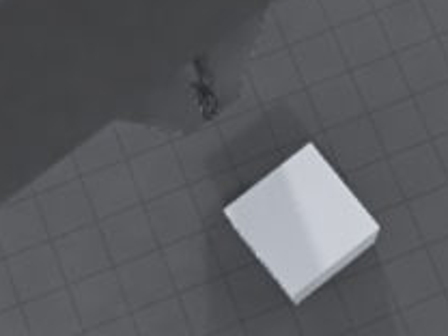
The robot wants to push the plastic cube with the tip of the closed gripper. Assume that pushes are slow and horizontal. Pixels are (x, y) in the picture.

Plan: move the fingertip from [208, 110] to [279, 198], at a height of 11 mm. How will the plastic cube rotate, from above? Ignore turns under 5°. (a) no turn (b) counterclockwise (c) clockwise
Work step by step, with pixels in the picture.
In the picture, it goes mostly down.
The center of mass is at [302, 227].
The push's line passes through the center of mass.
Pushing down, through the center of mass, slides it with almost no turn.
Answer: a
